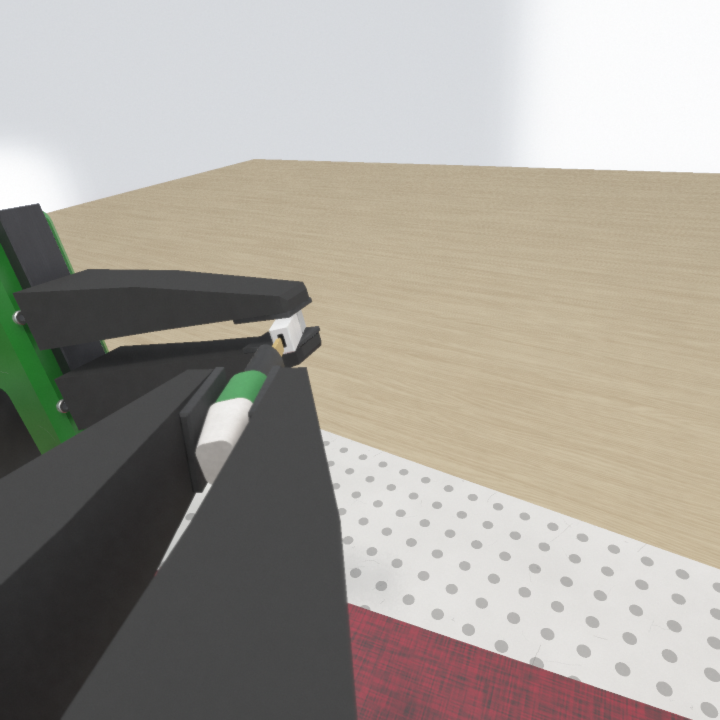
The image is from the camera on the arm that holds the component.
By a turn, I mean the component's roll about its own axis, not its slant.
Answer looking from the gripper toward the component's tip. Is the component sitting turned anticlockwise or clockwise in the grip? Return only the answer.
Anticlockwise
